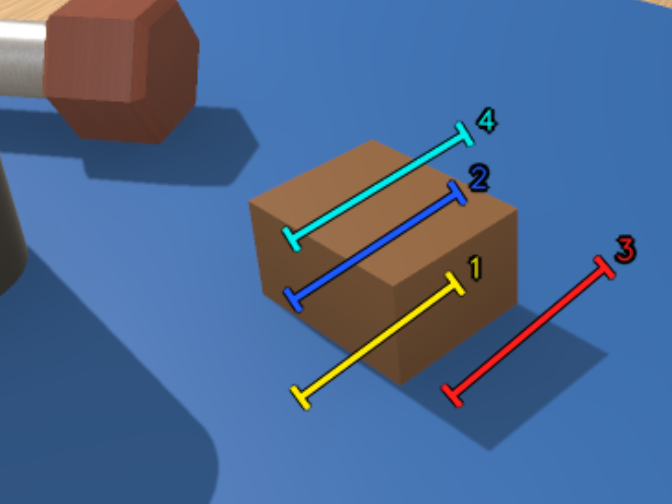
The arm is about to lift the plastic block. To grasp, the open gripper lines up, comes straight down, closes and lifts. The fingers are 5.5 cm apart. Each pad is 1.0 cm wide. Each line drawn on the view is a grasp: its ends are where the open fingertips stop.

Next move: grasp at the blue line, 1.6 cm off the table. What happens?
It's held firmly, and lifts cleanly.
